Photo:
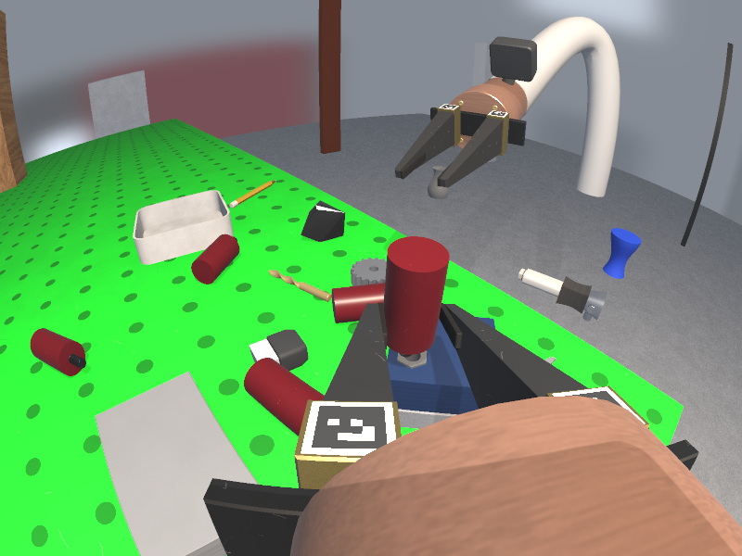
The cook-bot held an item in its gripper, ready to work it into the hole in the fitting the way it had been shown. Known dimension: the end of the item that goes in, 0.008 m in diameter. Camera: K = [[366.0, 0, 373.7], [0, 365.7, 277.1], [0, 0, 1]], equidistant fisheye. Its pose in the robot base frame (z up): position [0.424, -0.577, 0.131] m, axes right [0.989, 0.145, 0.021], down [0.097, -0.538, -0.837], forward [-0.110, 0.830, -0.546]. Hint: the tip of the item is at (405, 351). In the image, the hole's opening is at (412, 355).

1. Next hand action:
Swing the item's rear end 5° away from the viewer, pivoting on its tip. Move the item 0.37 cm to the right. Then slide it straight in.

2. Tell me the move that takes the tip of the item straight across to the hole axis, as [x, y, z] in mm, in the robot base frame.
[3.7, -0.4, 0.0]

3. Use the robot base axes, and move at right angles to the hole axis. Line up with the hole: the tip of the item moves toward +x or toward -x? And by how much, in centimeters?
+x, 0.37 cm
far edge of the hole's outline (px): (413, 349)
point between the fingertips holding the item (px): (410, 309)
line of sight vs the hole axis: 45°
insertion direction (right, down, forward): [-0.02, 0.84, 0.55]
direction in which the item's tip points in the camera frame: [-0.03, 0.78, 0.63]
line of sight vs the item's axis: 40°
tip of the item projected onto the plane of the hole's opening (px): (405, 354)
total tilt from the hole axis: 6°
